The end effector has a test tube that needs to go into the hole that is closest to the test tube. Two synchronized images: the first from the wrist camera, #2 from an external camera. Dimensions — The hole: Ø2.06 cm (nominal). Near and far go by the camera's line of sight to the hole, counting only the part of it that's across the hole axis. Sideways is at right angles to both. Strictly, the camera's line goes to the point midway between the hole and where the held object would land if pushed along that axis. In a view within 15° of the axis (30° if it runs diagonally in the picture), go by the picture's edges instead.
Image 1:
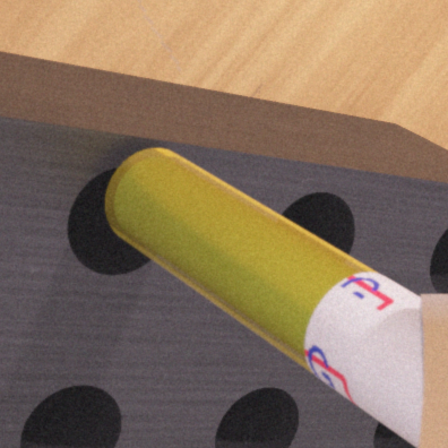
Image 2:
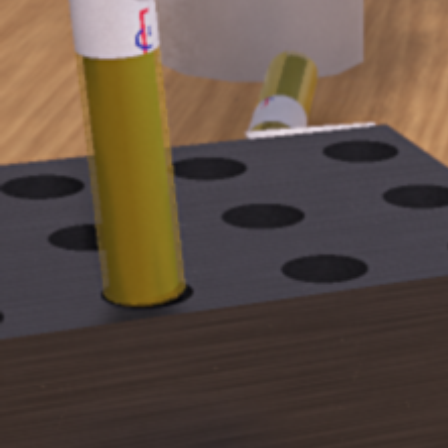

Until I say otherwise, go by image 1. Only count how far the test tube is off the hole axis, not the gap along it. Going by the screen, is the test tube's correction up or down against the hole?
The correction is down on the screen.
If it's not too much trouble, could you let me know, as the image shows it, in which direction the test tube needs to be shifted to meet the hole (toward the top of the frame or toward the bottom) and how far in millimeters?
Toward the bottom of the frame, 6.6 mm
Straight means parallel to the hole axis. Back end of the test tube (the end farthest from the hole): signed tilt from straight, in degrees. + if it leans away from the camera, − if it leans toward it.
3°
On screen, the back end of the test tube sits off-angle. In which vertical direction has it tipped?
Up
